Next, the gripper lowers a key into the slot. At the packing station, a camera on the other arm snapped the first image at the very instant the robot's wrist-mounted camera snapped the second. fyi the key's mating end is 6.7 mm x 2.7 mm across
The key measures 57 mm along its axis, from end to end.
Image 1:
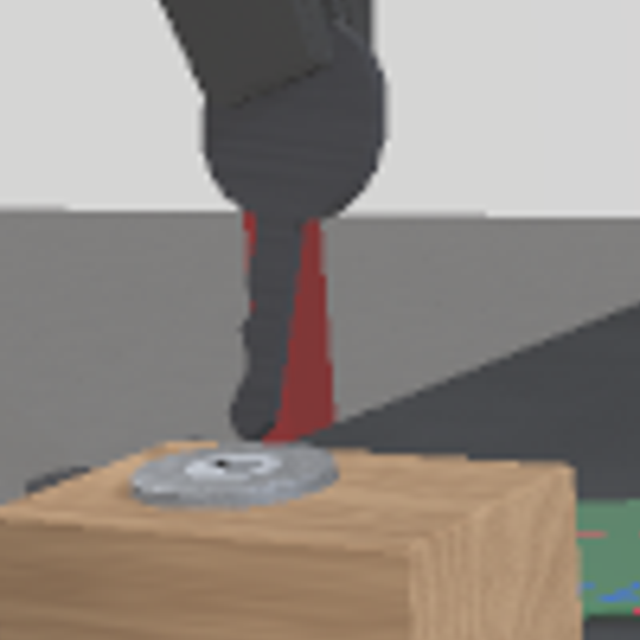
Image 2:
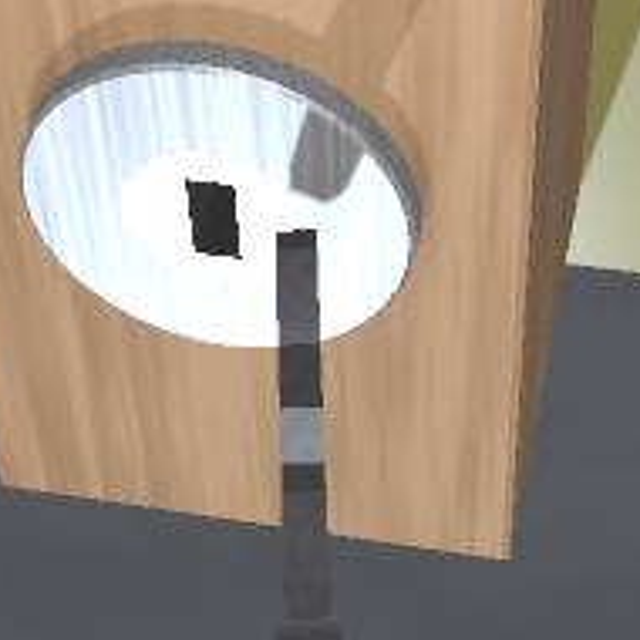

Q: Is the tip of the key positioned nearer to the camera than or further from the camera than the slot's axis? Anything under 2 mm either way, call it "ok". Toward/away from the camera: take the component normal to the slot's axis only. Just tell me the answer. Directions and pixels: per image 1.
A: further

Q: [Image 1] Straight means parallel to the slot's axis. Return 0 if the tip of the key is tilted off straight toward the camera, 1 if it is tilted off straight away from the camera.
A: 0

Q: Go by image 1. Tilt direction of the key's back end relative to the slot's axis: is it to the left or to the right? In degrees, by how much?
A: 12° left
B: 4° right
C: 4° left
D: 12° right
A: D

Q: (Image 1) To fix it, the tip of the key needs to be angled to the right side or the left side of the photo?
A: It needs to be angled to the right side.
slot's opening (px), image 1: (233, 466)
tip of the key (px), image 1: (249, 440)
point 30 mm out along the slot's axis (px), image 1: (215, 242)
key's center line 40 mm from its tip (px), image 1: (289, 145)
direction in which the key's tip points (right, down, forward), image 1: [-0.14, 0.99, 0.02]
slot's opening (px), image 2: (213, 219)
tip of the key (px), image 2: (295, 238)
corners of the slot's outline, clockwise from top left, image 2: (184, 178), (234, 184), (242, 259), (193, 253)
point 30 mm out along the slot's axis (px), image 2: (100, 588)
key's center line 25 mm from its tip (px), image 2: (306, 577)
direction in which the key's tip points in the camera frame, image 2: [-0.01, -0.88, 0.47]
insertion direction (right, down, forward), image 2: [0.22, -0.82, 0.53]
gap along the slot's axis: 2 mm
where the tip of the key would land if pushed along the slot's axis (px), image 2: (302, 216)
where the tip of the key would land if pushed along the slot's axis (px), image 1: (250, 455)

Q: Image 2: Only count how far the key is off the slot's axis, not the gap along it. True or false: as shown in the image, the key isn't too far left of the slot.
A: True

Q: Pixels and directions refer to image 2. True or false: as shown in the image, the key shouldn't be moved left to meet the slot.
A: False
